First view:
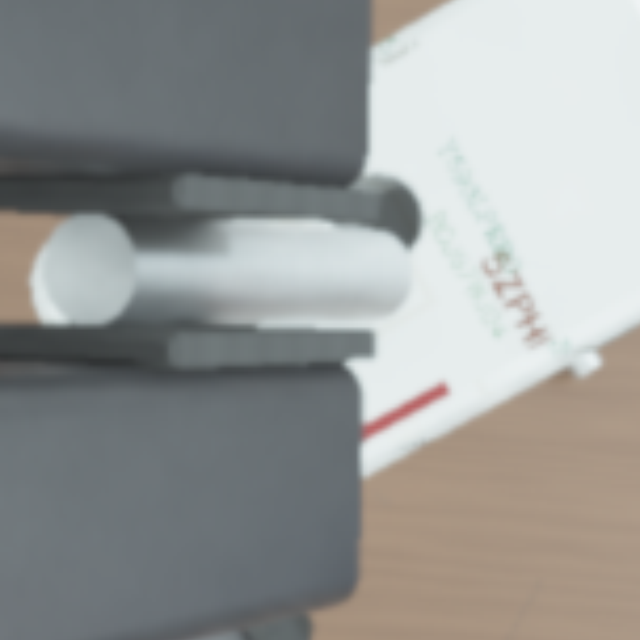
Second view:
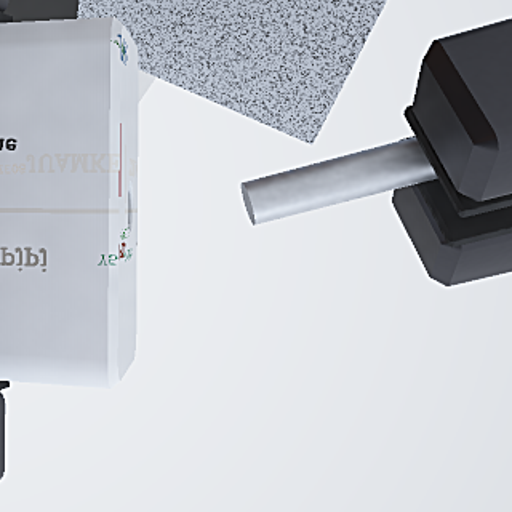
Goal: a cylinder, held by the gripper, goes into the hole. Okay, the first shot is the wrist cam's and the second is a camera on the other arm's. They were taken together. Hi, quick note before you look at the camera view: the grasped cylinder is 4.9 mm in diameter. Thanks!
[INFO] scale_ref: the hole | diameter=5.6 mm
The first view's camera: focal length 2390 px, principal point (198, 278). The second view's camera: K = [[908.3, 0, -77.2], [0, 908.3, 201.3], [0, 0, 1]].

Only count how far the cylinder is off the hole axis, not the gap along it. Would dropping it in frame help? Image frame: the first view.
No
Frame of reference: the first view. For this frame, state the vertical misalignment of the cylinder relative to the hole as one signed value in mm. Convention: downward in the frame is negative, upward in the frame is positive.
-3.7 mm
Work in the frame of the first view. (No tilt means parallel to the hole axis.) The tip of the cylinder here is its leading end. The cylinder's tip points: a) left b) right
b
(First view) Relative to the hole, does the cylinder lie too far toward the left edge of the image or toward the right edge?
It lies too far toward the right edge.
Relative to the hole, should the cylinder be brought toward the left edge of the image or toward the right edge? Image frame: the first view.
It should be brought toward the left edge.
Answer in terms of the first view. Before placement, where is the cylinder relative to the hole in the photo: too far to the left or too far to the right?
It's too far to the right.
